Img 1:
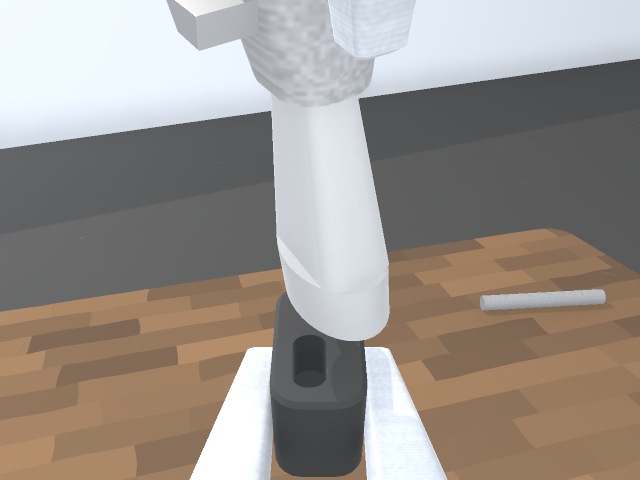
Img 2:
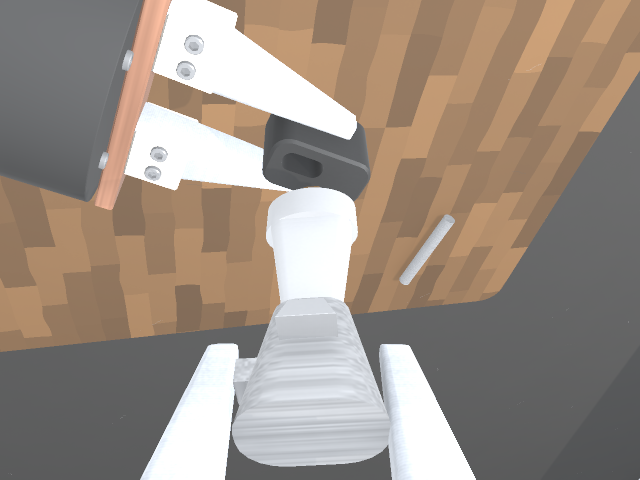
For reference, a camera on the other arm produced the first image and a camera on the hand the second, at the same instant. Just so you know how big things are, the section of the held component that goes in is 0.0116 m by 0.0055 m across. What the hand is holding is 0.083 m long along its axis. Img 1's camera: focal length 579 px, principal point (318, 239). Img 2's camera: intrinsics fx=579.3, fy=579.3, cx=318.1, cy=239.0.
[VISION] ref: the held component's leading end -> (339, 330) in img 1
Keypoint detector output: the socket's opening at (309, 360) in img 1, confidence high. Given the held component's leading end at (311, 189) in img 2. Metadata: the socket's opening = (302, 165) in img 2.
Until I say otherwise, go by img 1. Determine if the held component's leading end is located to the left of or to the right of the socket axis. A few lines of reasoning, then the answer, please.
Tip at (339, 330), socket at (309, 360)
Gap along the axis ≈ 2.2 mm
Pushed straight in, it lands at (339, 338)
Its miss has a component of 29.8 px to the right
Scale that way ≈ 5.19 px/mm
Offset = 29.8 / 5.19 = 5.7 mm
Final answer: right

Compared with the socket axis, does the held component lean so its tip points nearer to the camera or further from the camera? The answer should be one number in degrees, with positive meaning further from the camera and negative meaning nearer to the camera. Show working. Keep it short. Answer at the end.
If it were straight, the held component would be seen about 44° from end-on
It's seen about 41° from end-on
Its rear end leans 44 - 41 = 3° nearer to the camera, so its tip points further from the camera
Final answer: 3

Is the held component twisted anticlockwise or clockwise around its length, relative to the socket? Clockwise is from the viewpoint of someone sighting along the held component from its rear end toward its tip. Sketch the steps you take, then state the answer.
Across its tip, its midline runs from (333, 333) to (345, 327)
Matched to the socket, that would run from (332, 330) to (346, 329)
So it's rolled about 29° anticlockwise
Final answer: anticlockwise

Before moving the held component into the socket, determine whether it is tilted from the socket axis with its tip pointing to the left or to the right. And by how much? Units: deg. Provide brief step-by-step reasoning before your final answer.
Tip at (339, 330)
50 mm back along its center line: (312, 93)
If it were straight, that would be at (347, 83)
The difference has a component of 34.5 px to the left
At about 7.14 px/mm, that's 34.5 / 7.14 = 4.8 mm
Its rear end leans asin(4.8 / 50) = 6° that way, so its tip points to the right
Final answer: right, 6°

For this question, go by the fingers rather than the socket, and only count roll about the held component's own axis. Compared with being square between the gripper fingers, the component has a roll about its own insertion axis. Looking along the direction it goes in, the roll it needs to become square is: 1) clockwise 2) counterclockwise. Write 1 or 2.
1

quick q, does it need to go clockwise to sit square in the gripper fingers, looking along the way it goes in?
yes

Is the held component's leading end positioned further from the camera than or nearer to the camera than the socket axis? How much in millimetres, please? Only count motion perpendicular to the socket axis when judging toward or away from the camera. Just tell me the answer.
further, 5.7 mm

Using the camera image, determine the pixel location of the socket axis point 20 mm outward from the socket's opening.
(308, 280)

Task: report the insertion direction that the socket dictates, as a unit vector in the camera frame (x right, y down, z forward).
[0.00, 0.80, 0.61]

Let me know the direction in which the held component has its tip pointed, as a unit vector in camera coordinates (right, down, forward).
[0.10, 0.76, 0.65]

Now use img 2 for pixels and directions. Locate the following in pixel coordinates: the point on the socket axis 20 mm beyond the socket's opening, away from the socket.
(302, 211)

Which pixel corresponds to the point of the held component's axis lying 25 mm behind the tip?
(311, 242)

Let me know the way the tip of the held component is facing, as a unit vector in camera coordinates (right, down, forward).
[-0.01, -0.63, 0.77]

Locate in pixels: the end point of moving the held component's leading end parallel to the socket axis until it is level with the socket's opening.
(311, 185)

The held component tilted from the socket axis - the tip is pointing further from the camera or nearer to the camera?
further

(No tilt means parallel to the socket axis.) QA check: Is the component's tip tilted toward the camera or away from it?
The tip is tilted 6° away from the camera.
